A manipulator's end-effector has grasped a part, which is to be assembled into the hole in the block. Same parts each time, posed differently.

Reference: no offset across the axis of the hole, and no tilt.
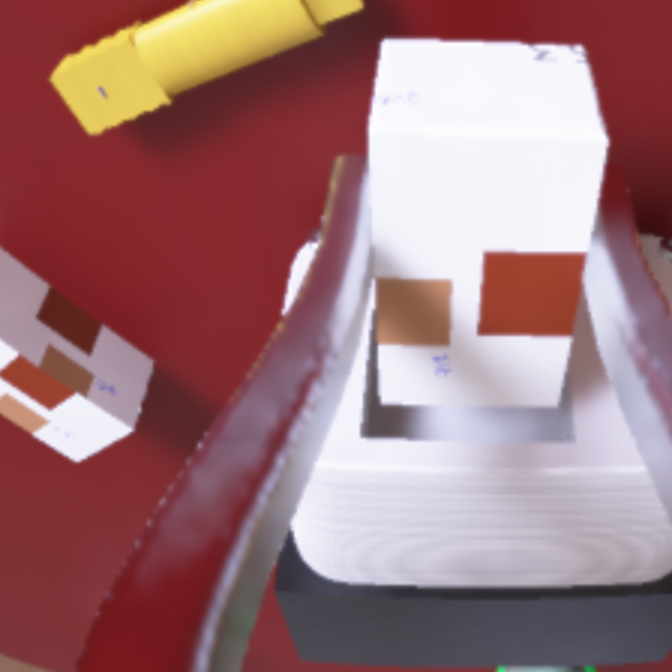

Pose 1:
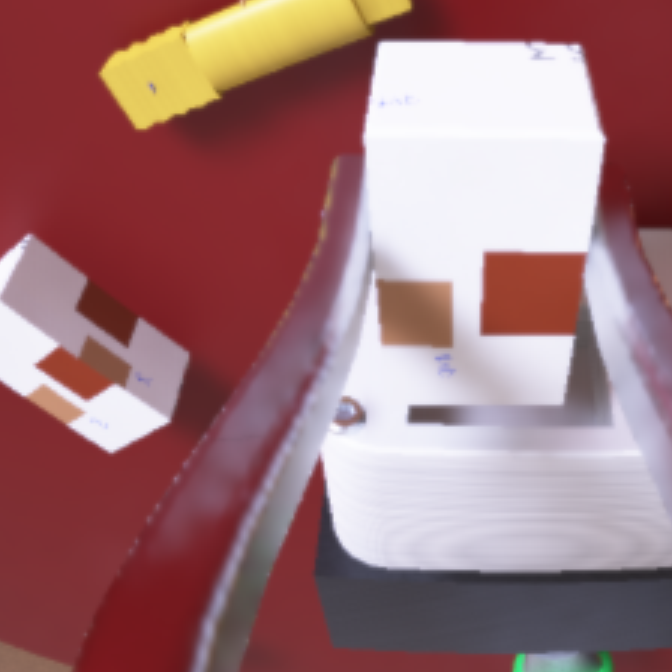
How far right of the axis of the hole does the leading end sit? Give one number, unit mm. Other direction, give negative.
-5.7

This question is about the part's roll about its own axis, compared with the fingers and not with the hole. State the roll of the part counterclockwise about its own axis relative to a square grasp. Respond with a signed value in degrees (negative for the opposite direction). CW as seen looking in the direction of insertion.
0

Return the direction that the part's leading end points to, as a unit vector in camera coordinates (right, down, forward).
[-0.03, 0.79, 0.62]

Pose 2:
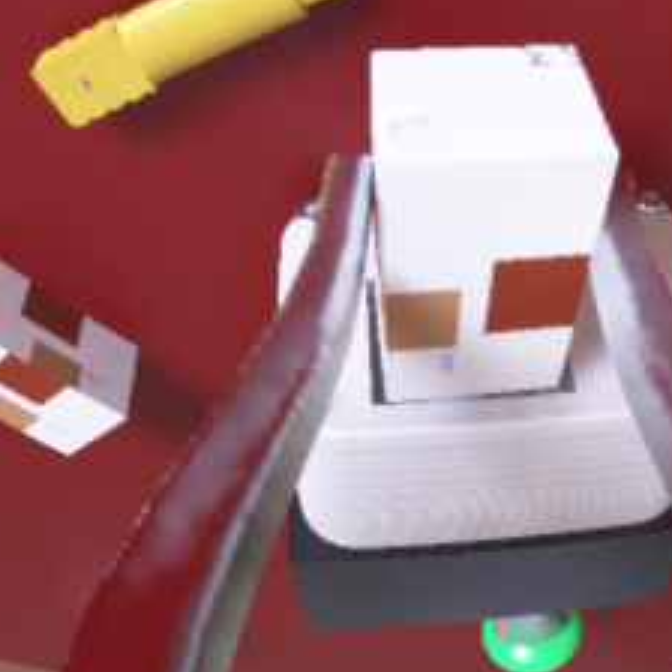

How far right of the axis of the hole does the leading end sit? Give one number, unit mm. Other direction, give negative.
-0.4

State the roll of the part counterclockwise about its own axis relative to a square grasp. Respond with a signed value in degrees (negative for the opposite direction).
8

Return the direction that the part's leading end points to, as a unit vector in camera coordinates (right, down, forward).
[-0.07, 0.72, 0.69]

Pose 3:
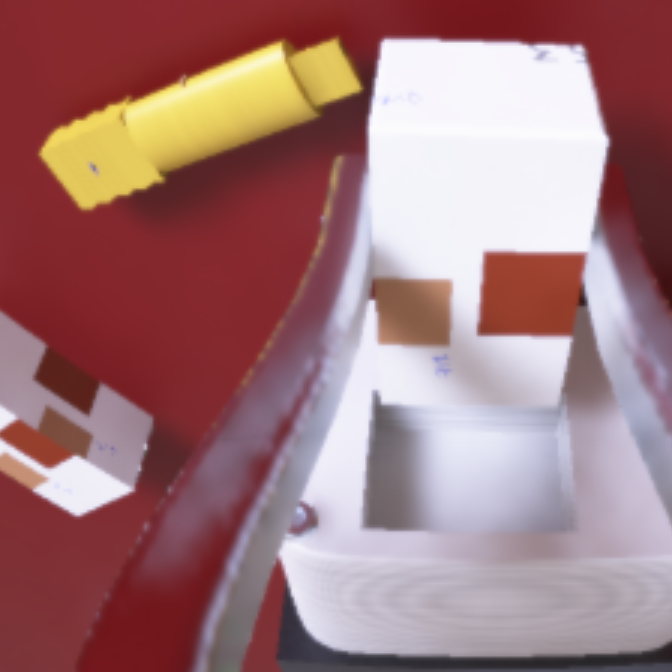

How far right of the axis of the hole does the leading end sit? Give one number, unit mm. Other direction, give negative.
-1.3

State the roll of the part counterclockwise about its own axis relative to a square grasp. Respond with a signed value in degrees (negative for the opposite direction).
0

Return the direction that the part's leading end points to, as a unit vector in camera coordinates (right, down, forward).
[-0.05, 0.79, 0.61]

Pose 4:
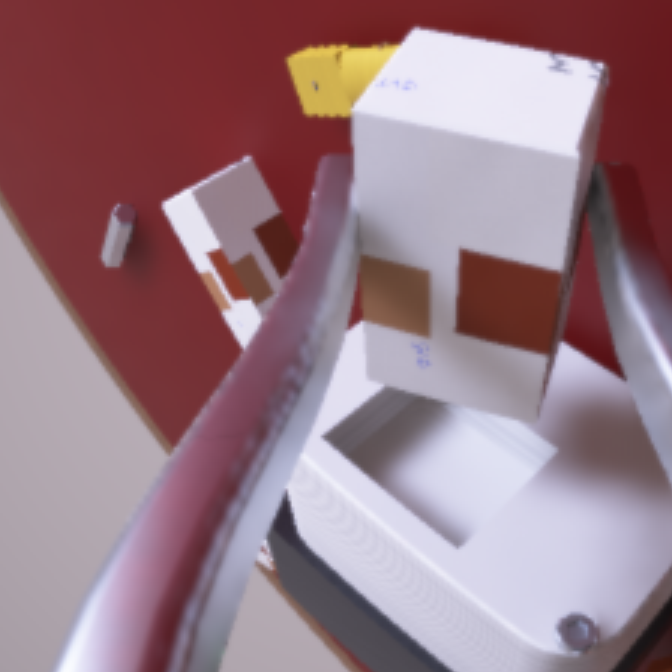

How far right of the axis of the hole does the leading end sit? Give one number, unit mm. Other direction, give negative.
4.2

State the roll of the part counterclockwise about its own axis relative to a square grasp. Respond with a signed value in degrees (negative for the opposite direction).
-17

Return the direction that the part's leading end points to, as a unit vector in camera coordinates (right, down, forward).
[-0.05, 0.79, 0.61]

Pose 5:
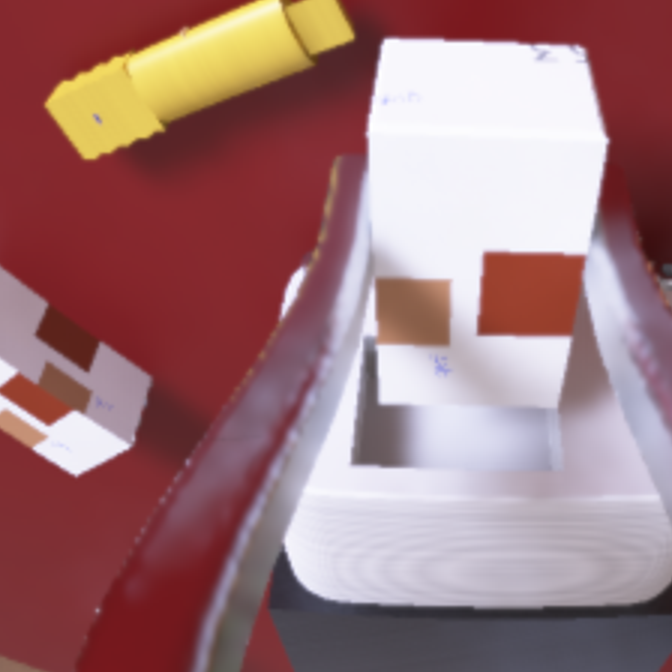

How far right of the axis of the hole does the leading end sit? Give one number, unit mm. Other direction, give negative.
1.3

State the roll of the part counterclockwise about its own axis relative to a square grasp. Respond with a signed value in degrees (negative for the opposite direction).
0

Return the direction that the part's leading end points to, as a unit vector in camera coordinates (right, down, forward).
[-0.05, 0.79, 0.61]

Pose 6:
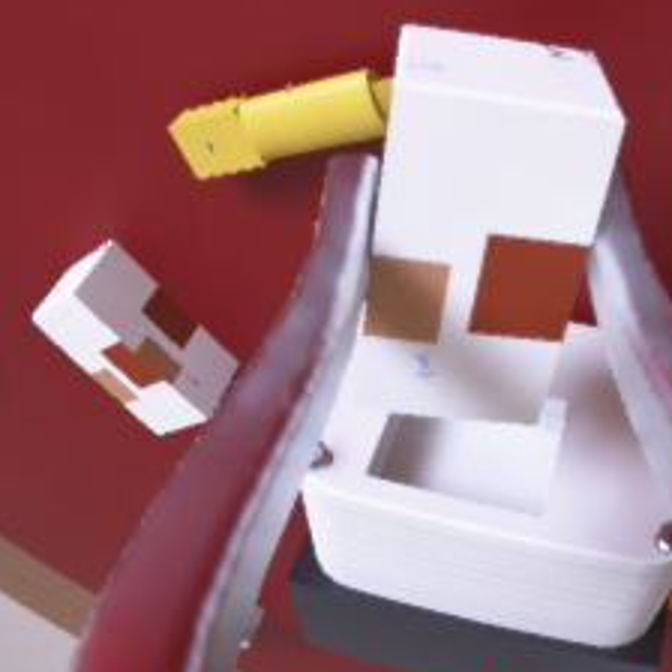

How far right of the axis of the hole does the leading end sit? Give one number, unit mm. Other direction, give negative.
-4.8

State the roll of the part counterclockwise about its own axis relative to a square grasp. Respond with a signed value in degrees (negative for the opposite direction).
1

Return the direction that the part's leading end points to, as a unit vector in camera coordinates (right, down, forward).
[-0.17, 0.87, 0.47]

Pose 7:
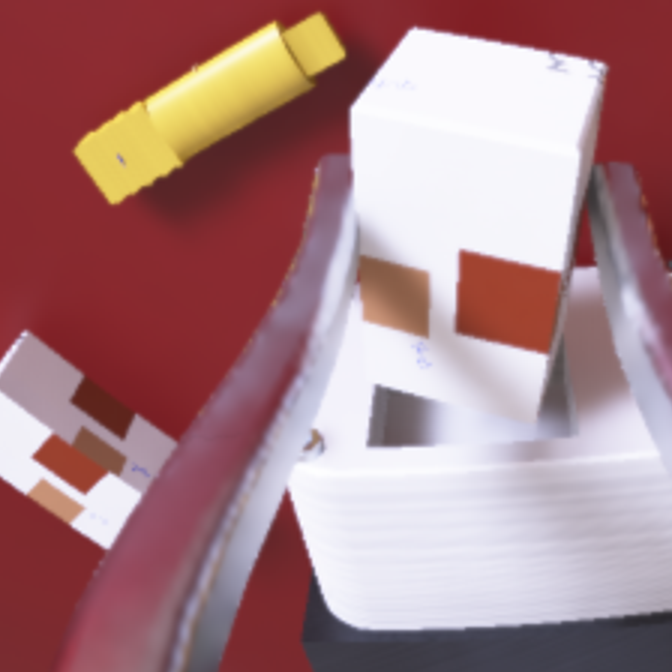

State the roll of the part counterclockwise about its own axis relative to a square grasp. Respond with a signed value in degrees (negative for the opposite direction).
-17

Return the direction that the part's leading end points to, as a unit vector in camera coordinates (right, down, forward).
[-0.05, 0.79, 0.61]
